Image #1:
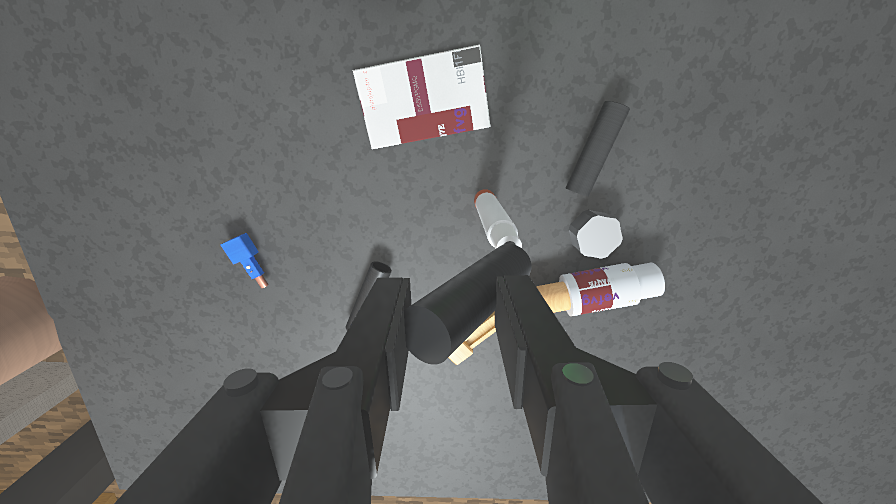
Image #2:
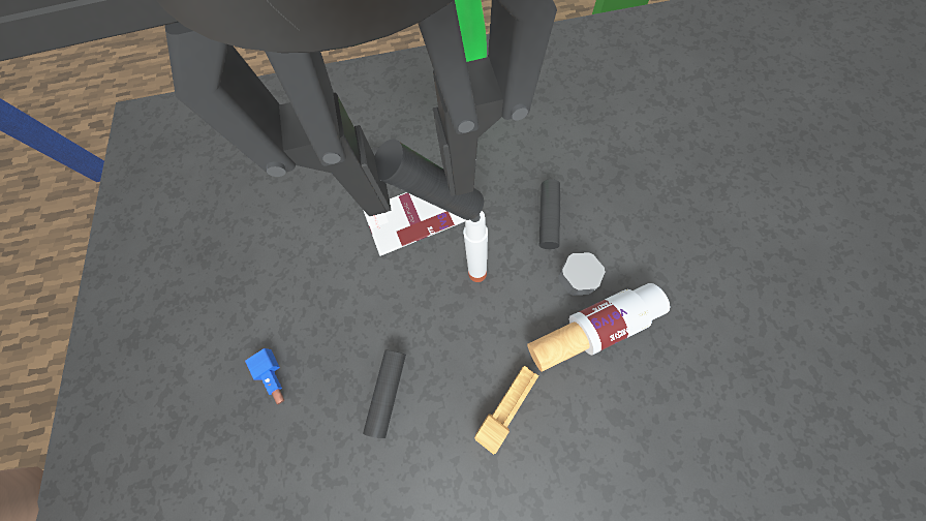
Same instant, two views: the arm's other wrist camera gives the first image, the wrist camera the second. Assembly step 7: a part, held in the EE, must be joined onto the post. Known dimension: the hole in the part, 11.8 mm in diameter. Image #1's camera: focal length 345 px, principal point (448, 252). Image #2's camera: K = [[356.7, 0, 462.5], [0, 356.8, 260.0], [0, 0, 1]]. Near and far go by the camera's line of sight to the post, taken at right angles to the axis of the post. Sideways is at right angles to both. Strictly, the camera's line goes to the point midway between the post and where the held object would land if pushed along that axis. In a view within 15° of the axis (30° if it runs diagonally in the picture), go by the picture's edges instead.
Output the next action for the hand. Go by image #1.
Tilt the part's tail end 28° right and 17° farther from the camera, pivoting on its leading end. Move the part 1.9 mm right. Then push it straight on.
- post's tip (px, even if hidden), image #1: (514, 258)
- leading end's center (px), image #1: (511, 263)
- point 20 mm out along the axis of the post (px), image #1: (526, 281)
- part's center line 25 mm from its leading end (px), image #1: (478, 290)
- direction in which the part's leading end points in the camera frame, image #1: [0.53, -0.29, 0.80]
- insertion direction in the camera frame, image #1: [0.00, -0.34, 0.94]
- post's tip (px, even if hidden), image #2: (474, 206)
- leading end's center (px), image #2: (470, 204)
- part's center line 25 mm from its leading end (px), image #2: (436, 186)
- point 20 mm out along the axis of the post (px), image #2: (473, 183)
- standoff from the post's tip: 3.9 mm
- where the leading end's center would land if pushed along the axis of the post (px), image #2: (470, 208)
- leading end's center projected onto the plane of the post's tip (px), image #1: (509, 259)
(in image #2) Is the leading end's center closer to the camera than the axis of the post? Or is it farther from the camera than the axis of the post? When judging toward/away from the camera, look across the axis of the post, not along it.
closer
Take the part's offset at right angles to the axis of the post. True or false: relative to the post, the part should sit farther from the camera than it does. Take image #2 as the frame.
True
